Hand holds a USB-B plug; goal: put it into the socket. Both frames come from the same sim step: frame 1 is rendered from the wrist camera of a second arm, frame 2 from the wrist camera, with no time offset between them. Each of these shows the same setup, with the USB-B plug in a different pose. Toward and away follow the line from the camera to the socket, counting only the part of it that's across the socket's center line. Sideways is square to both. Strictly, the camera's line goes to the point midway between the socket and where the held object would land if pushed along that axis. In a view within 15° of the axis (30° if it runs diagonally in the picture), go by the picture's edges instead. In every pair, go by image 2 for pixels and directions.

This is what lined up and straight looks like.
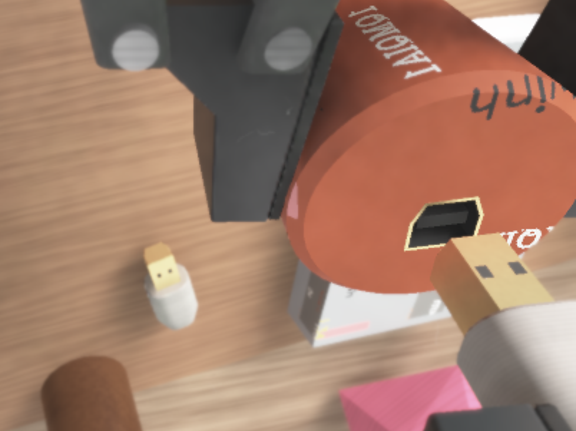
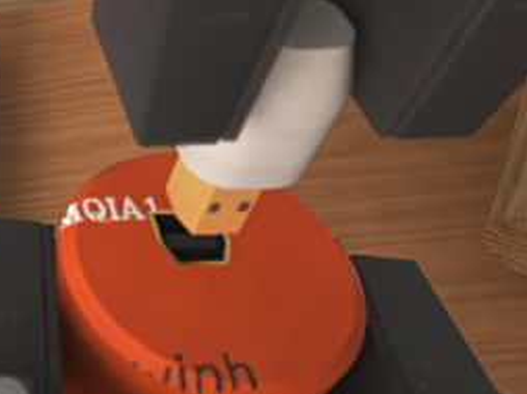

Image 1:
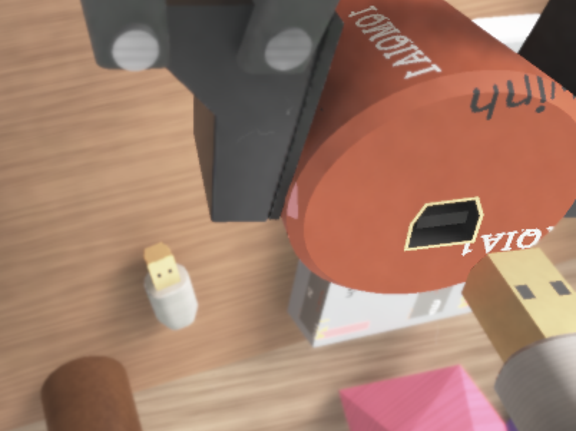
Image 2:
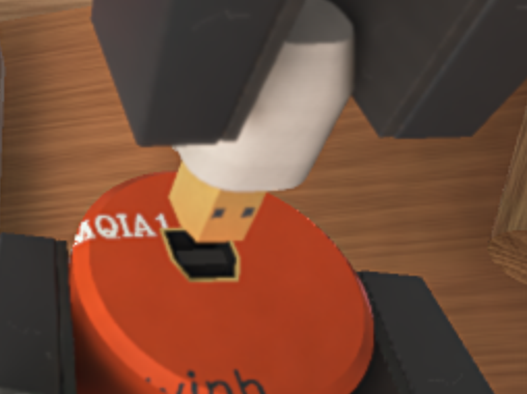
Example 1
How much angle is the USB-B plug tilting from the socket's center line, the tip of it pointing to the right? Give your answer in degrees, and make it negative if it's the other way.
+2
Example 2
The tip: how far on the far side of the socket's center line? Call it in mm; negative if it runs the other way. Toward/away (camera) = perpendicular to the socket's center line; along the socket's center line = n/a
-2
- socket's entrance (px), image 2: x=203, y=253

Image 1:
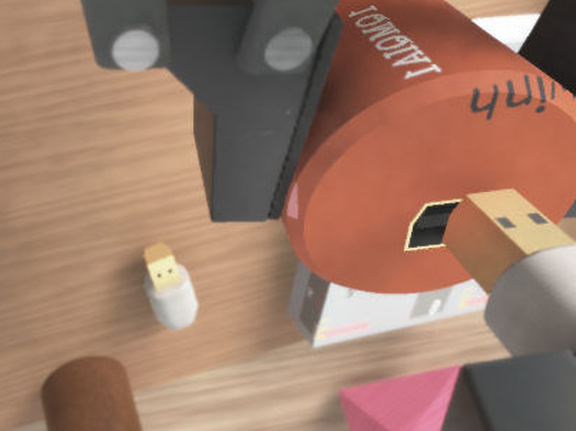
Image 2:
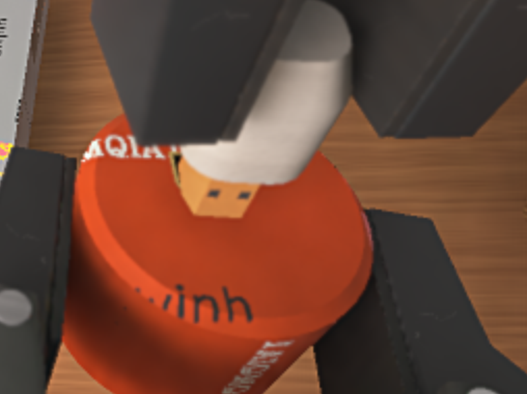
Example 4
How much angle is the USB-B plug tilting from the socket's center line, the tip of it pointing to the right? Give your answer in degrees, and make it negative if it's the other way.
+2
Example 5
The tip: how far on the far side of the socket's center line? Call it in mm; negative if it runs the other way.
-5
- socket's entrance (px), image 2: x=209, y=178
